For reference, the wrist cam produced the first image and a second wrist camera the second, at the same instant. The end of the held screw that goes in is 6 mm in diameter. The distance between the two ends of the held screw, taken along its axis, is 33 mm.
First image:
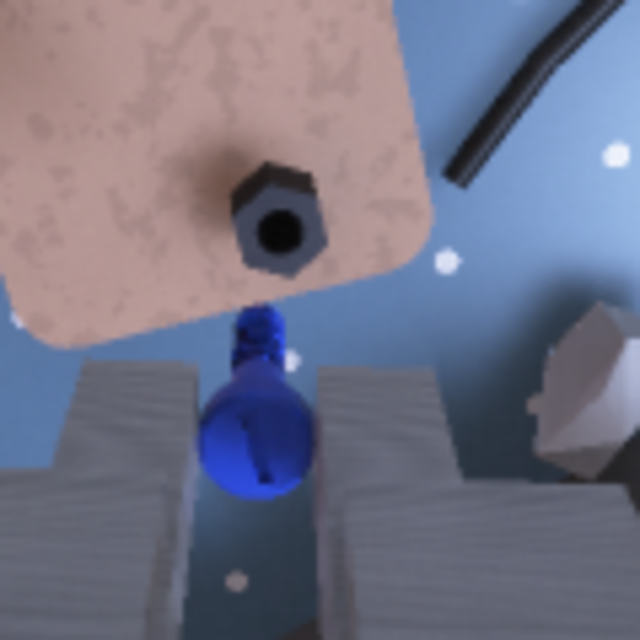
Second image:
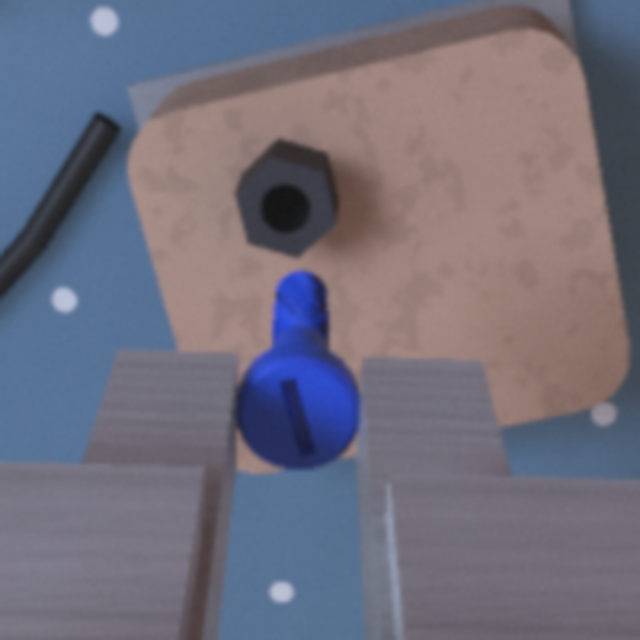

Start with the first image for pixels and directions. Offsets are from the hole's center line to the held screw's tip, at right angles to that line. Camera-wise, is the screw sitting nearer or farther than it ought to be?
nearer
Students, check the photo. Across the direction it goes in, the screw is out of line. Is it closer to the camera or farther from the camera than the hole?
Closer
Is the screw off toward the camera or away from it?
toward
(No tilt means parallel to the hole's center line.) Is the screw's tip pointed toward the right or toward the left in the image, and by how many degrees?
Toward the right, 3°
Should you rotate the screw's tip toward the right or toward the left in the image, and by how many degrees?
Toward the left, 3°
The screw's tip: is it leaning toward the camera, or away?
away
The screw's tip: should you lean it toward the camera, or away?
toward
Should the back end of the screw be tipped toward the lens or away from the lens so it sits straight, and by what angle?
Away from the lens, 2°
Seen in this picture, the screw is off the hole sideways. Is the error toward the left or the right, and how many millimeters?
Toward the left, 4 mm
